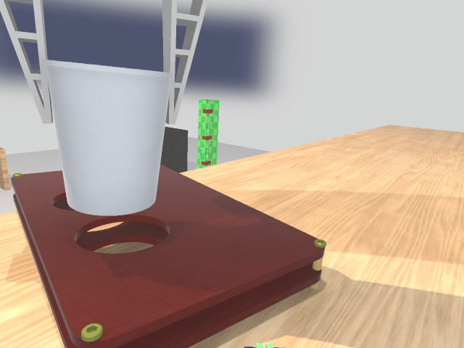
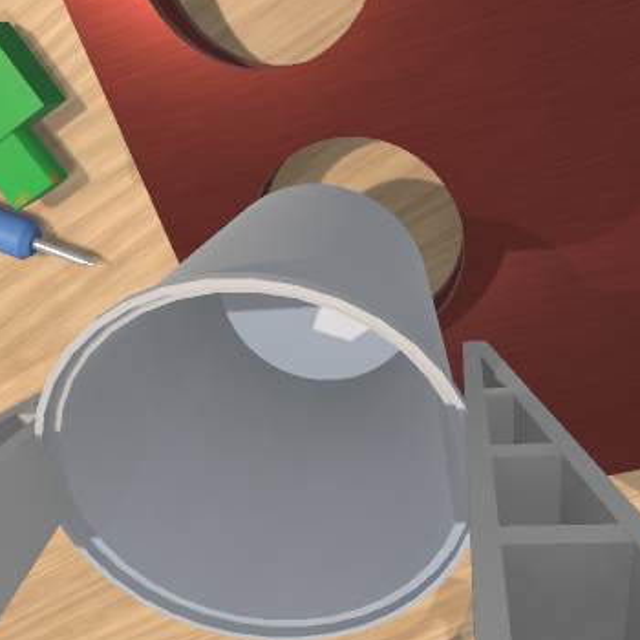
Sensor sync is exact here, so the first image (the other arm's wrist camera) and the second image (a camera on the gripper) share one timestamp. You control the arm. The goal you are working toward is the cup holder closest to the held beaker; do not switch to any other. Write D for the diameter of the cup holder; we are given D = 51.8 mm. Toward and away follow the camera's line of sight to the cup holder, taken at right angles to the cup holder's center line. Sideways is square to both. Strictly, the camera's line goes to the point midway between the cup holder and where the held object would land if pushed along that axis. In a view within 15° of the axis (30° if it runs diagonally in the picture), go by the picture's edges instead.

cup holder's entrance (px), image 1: (124, 231)
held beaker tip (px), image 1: (113, 198)
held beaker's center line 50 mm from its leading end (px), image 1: (112, 106)
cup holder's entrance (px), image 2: (355, 250)
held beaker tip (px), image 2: (321, 289)
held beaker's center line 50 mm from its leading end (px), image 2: (283, 412)
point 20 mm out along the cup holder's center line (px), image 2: (345, 277)
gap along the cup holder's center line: 2.15 cm
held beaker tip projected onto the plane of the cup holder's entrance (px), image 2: (335, 259)
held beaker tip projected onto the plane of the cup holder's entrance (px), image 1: (115, 234)
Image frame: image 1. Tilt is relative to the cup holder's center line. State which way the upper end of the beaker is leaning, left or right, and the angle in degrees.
Right, 1.9 degrees
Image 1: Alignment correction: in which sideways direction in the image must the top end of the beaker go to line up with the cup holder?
Left
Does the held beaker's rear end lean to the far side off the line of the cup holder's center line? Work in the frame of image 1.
no
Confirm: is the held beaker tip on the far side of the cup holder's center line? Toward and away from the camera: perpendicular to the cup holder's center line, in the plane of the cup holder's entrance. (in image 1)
no
